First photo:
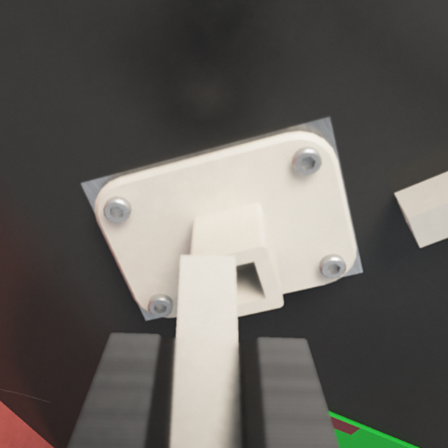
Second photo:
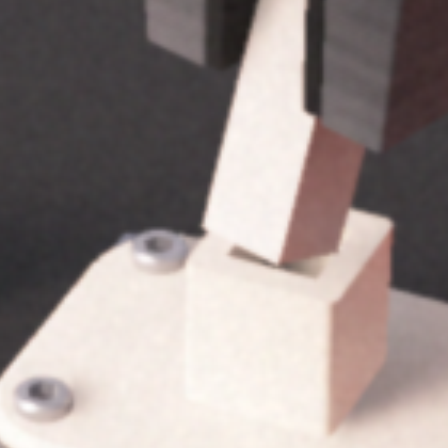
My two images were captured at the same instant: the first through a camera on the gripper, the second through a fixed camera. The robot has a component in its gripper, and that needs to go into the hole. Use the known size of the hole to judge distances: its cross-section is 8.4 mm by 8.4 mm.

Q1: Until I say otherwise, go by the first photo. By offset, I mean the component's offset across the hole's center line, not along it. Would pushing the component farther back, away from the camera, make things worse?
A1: No
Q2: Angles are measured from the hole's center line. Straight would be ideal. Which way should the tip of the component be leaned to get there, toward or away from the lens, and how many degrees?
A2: Away from the lens, 20°
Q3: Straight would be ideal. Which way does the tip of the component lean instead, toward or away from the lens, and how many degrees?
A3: Toward the lens, 20°
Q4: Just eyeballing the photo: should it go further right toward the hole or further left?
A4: It should go further right.
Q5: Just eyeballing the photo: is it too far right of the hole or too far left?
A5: It's too far left.
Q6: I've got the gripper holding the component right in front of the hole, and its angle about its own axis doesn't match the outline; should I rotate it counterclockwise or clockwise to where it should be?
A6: Rotate it 18° counterclockwise.
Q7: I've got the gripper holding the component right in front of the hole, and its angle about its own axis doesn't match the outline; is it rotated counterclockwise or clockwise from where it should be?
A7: It's rotated 18° clockwise from where it should be.
